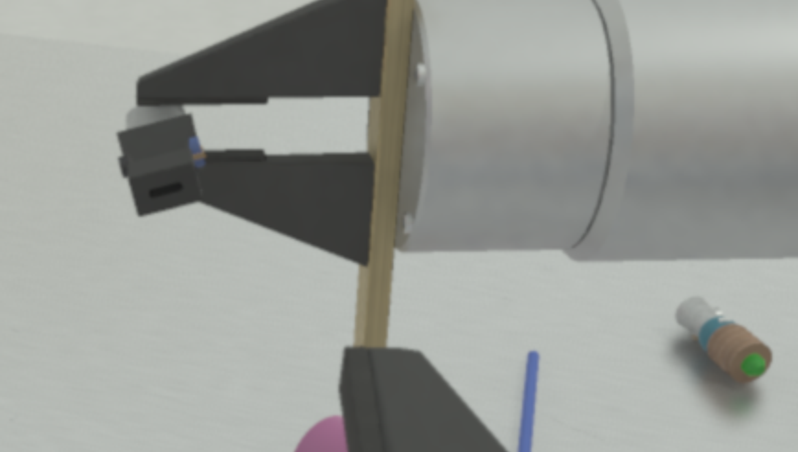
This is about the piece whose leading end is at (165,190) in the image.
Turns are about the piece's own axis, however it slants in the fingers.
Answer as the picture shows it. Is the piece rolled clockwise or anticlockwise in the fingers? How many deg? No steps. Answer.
Anticlockwise, 14°
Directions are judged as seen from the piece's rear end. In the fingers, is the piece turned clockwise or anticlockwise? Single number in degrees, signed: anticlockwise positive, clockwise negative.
-14
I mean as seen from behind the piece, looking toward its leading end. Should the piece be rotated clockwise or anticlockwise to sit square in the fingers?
Anticlockwise
